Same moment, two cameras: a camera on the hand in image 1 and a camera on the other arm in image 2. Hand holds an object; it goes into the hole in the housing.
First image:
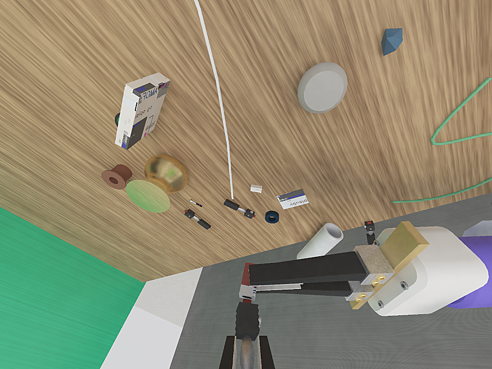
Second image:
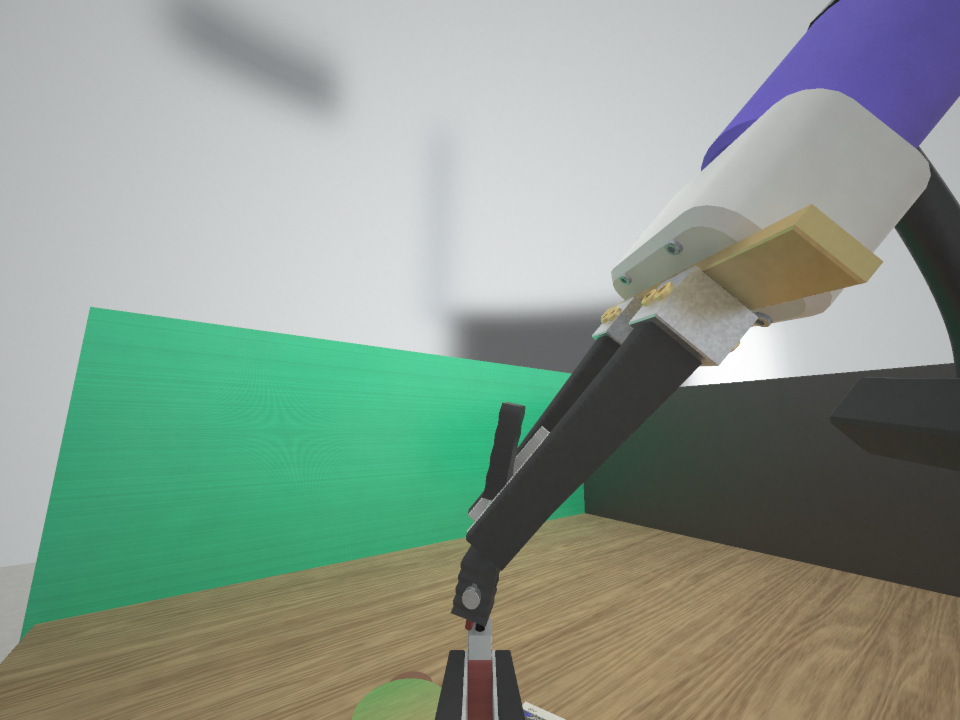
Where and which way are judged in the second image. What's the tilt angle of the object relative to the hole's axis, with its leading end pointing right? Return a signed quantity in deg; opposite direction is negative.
-12
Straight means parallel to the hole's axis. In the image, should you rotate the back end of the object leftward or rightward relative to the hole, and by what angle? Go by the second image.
Leftward, 12°
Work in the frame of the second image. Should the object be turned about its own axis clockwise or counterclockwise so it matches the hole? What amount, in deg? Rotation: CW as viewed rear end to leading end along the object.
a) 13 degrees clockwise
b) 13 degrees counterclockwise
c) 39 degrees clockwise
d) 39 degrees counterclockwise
b
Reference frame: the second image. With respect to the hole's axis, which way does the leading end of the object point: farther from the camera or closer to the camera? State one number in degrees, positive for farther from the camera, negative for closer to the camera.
11
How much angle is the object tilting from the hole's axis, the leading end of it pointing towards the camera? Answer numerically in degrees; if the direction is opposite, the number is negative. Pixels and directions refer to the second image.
-11
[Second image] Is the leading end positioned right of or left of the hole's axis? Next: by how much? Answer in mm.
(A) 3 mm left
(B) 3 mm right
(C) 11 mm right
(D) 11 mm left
A
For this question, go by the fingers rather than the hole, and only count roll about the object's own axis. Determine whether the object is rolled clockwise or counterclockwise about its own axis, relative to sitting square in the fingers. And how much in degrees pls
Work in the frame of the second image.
14 degrees clockwise
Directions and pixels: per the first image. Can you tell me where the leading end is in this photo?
(247, 299)
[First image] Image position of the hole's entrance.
(246, 297)
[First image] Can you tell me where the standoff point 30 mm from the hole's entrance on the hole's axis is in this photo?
(237, 351)
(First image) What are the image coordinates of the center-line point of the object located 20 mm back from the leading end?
(247, 332)
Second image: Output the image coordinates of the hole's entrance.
(480, 626)
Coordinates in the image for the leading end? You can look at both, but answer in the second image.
(469, 624)
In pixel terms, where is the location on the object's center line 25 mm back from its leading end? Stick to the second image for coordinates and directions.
(486, 544)
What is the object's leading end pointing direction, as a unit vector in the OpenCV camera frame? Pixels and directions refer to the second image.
[-0.20, 0.98, -0.05]
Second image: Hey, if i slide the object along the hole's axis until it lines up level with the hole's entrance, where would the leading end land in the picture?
(469, 626)
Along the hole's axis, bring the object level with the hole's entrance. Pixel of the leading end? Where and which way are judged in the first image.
(247, 298)
